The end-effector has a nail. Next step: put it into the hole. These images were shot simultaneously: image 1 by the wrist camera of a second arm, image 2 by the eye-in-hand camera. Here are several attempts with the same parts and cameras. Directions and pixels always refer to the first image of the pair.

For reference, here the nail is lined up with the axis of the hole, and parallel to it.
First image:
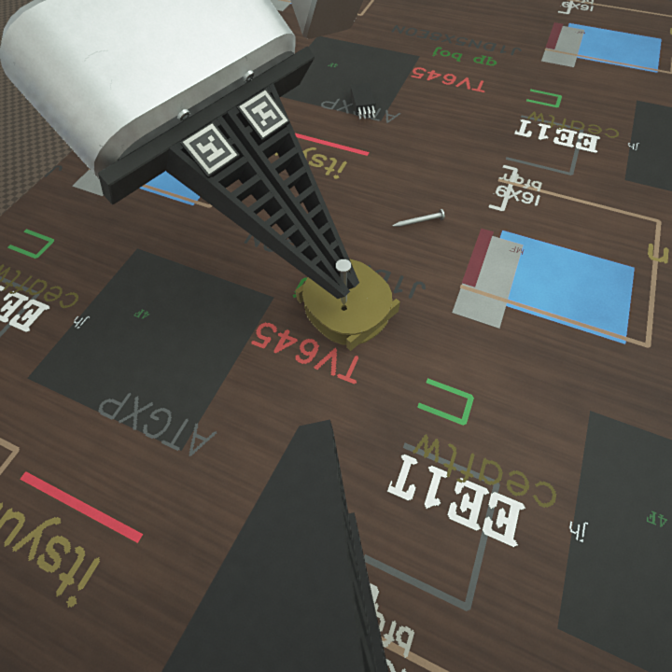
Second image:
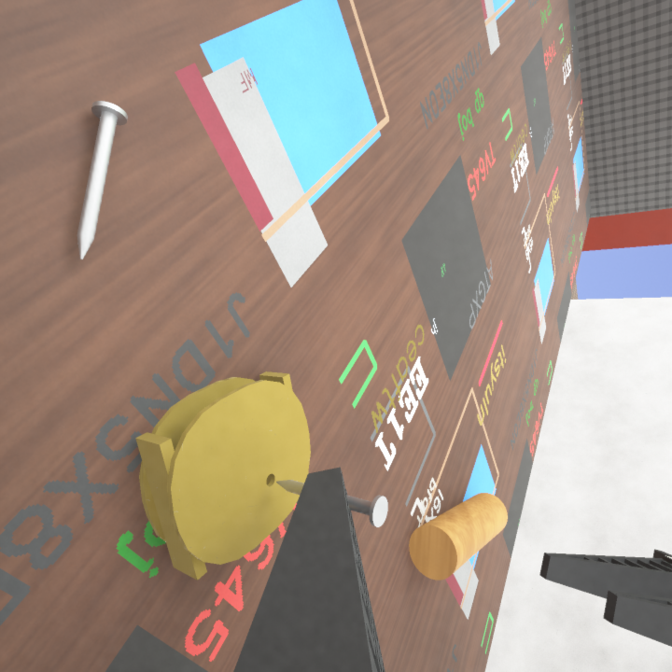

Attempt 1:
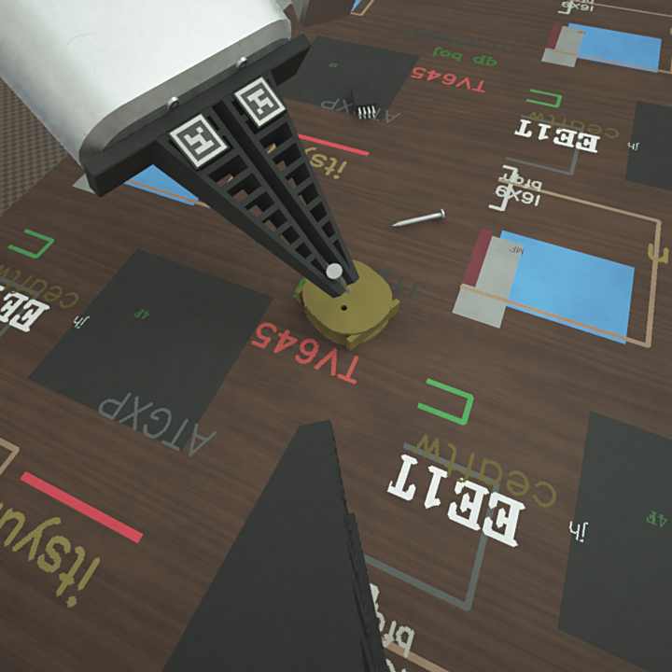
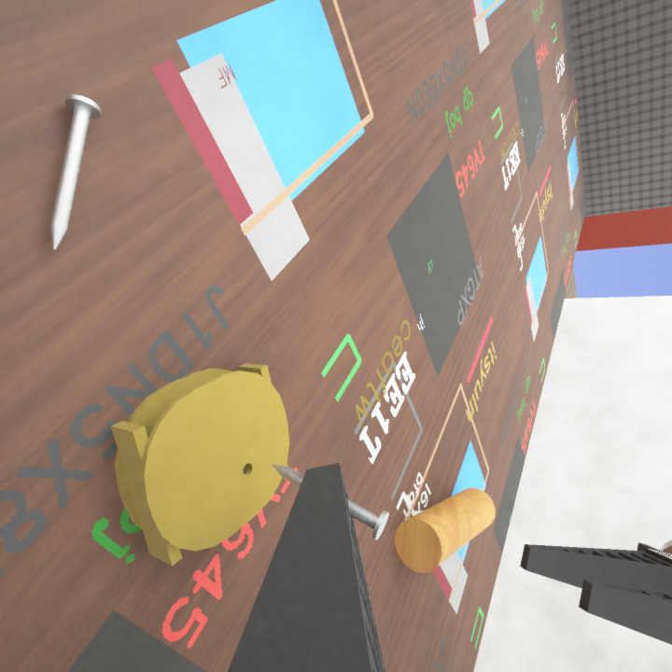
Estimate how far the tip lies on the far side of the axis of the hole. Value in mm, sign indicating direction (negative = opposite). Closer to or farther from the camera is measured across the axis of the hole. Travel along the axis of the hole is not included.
2.2
